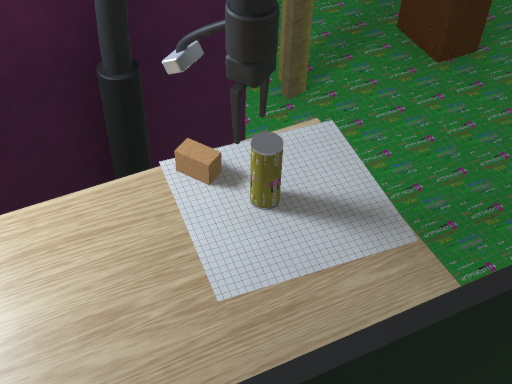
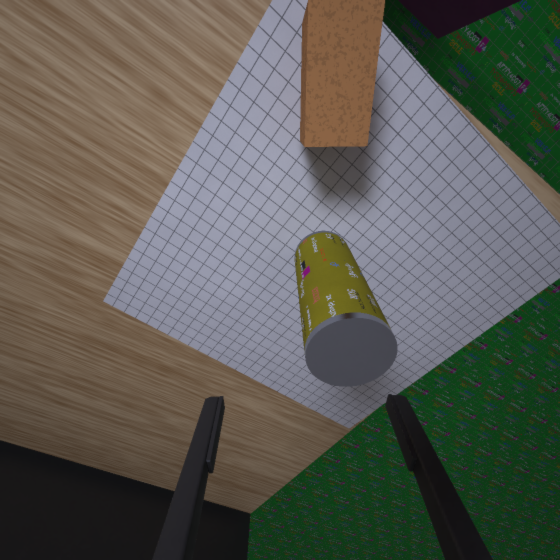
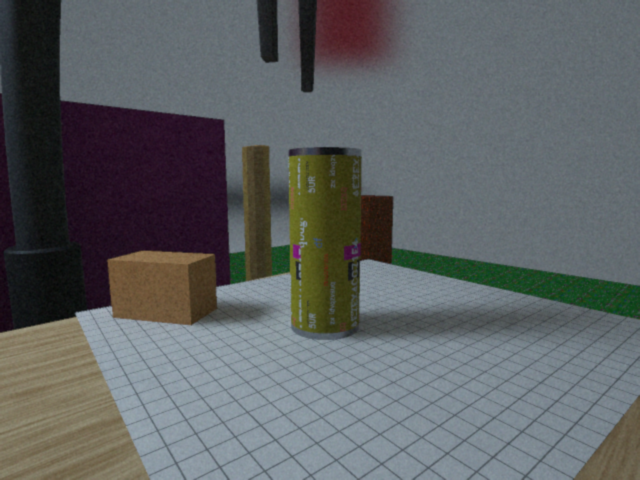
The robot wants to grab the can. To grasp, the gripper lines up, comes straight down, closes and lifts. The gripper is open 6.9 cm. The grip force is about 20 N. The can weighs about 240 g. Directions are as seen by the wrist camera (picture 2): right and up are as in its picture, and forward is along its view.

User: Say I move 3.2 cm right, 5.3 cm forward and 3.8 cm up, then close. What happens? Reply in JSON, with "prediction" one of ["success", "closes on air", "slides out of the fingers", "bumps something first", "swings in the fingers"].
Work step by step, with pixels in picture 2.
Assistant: Open fingertips: [293, 303] and [407, 302]
Their height above the table: 11.2 cm
Way in: clear.
The fingers overlap it by 2.2 cm from their tips.
They meet a corner or a slope.
That's too steep for friction to hold.
Answer: {"prediction": "slides out of the fingers"}
